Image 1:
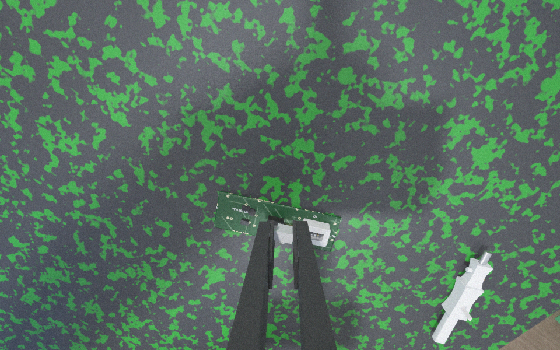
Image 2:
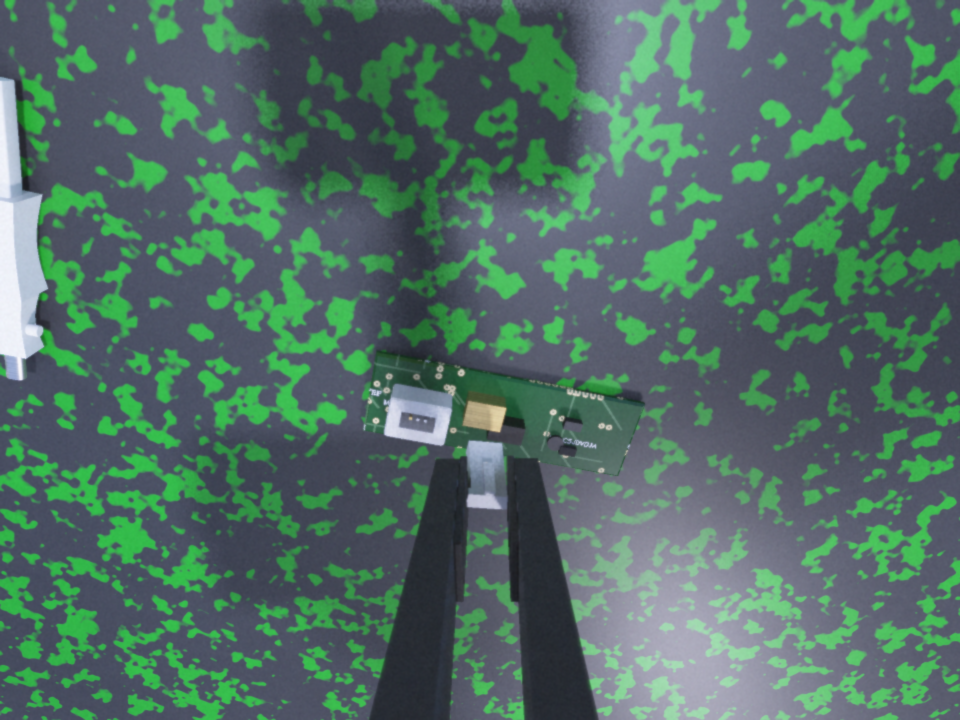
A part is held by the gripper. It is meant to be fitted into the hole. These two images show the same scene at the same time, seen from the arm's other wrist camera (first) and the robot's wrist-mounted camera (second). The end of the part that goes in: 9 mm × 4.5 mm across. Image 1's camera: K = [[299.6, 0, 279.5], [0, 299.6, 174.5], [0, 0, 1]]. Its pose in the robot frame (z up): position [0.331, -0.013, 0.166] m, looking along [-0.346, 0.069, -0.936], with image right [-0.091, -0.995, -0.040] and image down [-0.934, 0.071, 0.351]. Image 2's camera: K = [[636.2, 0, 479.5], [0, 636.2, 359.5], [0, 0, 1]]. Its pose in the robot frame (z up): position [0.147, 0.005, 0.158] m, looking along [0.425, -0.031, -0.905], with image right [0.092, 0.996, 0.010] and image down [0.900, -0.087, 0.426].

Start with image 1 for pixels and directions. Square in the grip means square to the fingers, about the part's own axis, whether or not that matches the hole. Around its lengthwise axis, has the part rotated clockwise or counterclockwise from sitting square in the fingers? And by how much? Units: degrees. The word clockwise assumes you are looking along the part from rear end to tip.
11 degrees clockwise
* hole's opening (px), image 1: (315, 236)
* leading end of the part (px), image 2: (483, 446)
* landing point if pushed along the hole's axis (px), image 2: (483, 442)
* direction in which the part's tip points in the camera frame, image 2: [-0.05, -0.65, 0.75]
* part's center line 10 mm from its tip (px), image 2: (486, 476)
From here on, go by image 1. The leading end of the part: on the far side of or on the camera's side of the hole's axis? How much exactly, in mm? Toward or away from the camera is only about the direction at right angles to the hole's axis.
7.5 mm to the camera's side
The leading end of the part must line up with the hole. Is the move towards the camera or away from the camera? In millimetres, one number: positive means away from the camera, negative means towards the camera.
7.5
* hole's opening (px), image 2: (417, 422)
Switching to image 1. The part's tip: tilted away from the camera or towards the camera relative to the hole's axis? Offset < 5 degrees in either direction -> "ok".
away
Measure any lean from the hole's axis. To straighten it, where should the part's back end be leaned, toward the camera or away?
It should be leaned away from the camera.
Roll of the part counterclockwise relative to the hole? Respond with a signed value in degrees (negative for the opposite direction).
3
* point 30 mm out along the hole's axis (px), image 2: (406, 491)
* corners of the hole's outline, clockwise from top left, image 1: (308, 231), (324, 234), (321, 241), (306, 238)
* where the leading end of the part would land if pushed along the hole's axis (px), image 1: (285, 226)
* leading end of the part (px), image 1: (285, 228)
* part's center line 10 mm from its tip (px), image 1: (284, 233)
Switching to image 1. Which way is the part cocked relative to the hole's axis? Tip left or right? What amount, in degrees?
1 degree right
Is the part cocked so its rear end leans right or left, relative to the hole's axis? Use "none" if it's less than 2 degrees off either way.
none
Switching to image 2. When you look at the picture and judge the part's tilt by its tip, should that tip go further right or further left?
The tip should go further right.
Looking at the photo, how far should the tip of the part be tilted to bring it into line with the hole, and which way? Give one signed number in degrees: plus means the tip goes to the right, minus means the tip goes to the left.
3°
